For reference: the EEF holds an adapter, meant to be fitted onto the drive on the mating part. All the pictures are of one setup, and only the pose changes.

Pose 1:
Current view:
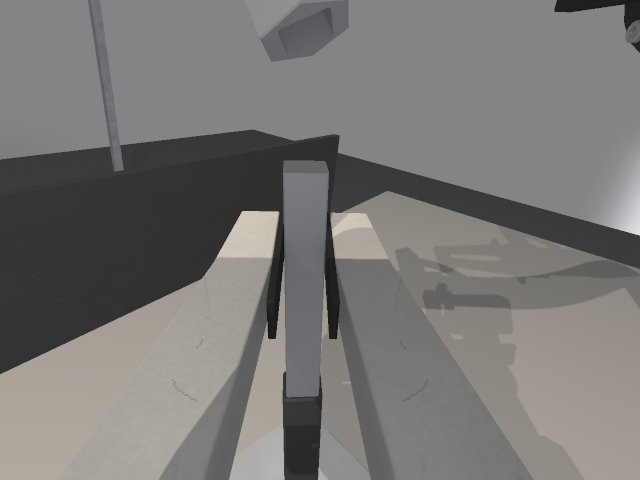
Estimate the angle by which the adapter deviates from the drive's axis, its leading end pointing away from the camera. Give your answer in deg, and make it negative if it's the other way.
-28
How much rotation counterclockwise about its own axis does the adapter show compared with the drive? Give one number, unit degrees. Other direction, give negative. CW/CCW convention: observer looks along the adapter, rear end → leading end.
-4
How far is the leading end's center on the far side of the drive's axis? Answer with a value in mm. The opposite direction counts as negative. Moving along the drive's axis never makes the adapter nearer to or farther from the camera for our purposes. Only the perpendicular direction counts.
0
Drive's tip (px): (305, 166)
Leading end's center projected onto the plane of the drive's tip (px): (305, 166)

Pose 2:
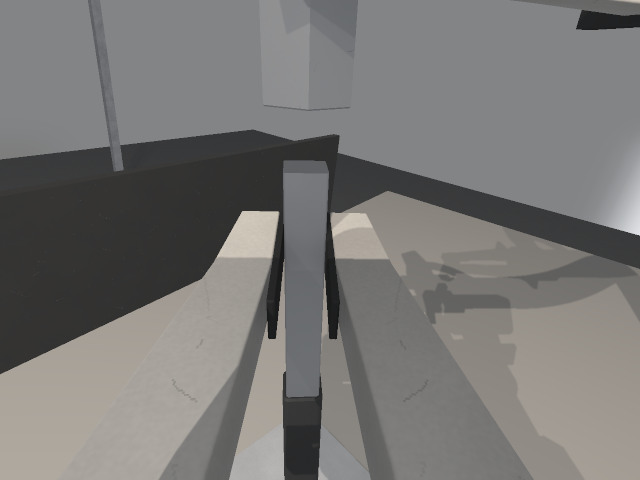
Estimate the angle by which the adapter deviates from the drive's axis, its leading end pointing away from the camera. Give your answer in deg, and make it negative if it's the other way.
0
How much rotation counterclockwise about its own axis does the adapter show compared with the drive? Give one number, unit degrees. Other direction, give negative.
0
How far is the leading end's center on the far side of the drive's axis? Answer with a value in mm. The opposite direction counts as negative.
0
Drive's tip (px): (305, 166)
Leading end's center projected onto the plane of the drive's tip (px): (305, 166)

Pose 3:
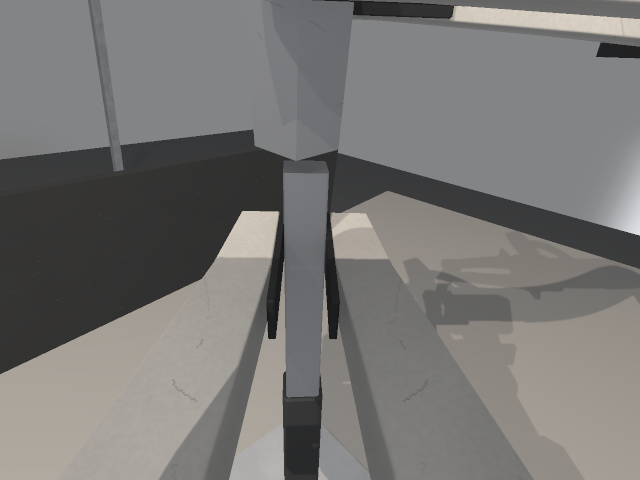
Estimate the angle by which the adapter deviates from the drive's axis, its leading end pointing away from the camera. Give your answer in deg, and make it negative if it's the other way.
+17
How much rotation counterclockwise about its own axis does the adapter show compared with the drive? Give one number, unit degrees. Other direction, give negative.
-2
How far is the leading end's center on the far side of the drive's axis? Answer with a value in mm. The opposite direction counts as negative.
0
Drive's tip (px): (305, 166)
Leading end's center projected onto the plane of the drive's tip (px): (297, 166)

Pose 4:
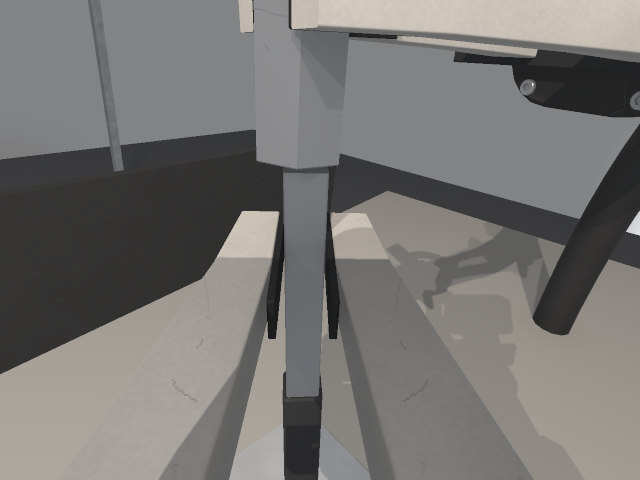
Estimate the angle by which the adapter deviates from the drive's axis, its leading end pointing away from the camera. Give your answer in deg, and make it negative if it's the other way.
-2
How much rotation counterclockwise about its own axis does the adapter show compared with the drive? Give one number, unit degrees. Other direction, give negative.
-3
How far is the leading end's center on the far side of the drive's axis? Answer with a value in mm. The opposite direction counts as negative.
0
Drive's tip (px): (305, 166)
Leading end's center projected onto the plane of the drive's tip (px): (298, 166)

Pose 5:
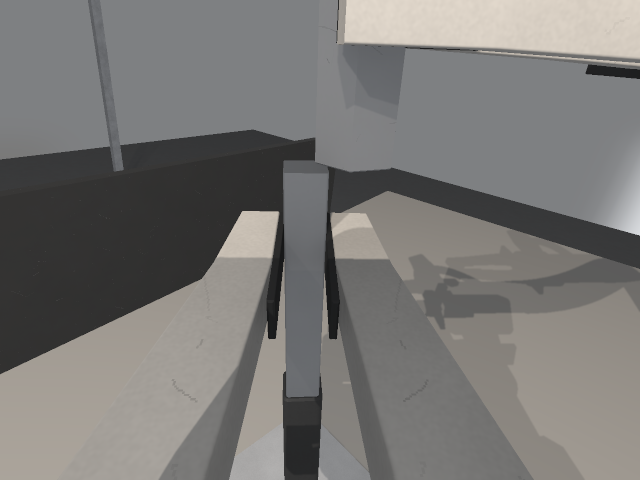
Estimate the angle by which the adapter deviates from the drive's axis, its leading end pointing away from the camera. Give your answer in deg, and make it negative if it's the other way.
0
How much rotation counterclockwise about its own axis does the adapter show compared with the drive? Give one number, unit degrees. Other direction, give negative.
-15
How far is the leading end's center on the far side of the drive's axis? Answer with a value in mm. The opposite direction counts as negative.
+6
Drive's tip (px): (305, 166)
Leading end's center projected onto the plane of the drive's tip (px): (354, 161)

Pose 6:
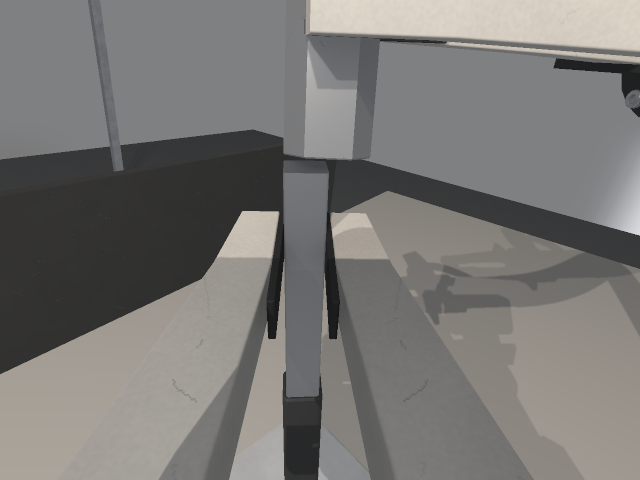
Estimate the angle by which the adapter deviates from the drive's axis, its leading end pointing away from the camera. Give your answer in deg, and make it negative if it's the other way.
-11
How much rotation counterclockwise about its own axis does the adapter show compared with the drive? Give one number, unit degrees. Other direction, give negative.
+26
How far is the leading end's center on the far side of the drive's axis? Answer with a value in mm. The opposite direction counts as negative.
+2
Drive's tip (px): (305, 166)
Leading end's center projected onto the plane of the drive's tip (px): (326, 164)

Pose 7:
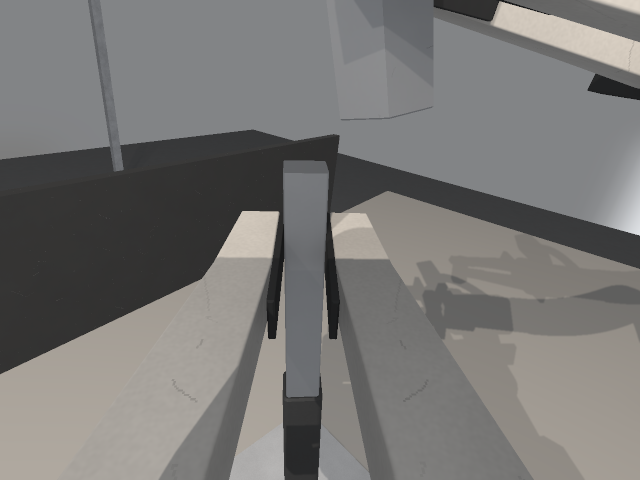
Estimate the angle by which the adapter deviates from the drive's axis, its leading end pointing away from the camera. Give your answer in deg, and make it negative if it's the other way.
+1
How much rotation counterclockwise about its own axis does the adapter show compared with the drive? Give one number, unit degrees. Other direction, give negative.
-8
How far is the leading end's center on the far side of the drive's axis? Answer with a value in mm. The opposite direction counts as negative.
-3
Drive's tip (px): (305, 166)
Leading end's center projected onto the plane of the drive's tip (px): (376, 174)

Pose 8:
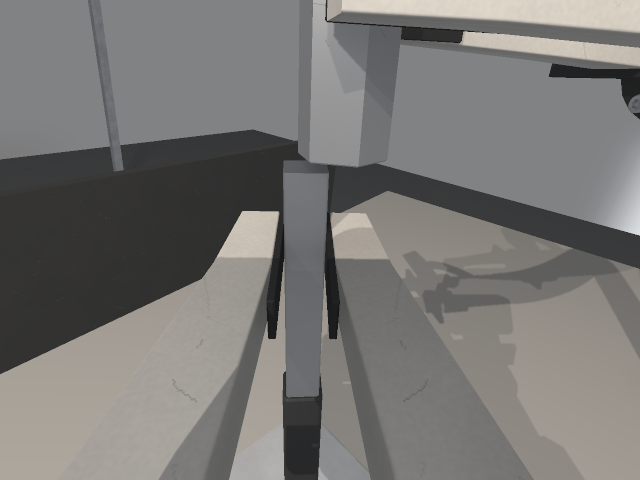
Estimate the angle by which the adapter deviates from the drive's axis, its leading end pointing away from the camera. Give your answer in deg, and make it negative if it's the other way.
-3
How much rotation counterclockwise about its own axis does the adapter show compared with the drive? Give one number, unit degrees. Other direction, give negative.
+12
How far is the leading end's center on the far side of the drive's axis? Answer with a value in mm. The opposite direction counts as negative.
-1
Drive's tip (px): (305, 166)
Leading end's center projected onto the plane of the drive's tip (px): (340, 169)
